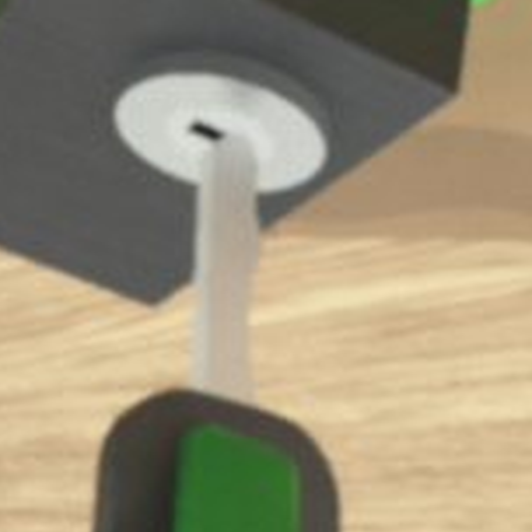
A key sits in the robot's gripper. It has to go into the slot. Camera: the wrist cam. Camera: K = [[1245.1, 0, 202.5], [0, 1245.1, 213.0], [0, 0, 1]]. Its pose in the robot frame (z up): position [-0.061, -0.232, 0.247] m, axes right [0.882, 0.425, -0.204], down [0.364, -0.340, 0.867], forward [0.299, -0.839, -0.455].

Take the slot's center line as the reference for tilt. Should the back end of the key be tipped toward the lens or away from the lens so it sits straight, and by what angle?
Away from the lens, 3°

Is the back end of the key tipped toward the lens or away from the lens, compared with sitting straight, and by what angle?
Toward the lens, 3°

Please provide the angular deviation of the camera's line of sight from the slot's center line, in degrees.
59 deg

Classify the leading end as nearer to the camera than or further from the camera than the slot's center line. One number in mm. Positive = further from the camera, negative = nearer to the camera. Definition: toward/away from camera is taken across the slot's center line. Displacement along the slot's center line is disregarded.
-5.4

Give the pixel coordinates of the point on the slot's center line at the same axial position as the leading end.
(214, 158)

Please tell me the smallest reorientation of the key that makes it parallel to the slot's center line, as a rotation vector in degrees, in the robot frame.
[6, -8, 0]

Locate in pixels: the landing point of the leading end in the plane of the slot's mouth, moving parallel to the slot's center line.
(238, 117)

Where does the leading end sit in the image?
(233, 138)

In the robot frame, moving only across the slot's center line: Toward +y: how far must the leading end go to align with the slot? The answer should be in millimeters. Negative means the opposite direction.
-5.7

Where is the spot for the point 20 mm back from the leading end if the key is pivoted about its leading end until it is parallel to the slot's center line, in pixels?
(197, 294)

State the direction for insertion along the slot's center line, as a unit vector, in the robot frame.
[0.00, 0.00, -1.00]

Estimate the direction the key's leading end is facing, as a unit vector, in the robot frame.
[-0.14, -0.10, -0.98]

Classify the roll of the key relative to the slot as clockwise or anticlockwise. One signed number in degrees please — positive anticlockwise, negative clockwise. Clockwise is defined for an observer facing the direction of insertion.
-8

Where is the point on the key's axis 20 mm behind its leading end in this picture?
(229, 294)

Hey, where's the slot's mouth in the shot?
(219, 136)

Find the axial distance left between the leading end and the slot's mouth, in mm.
3.0 mm
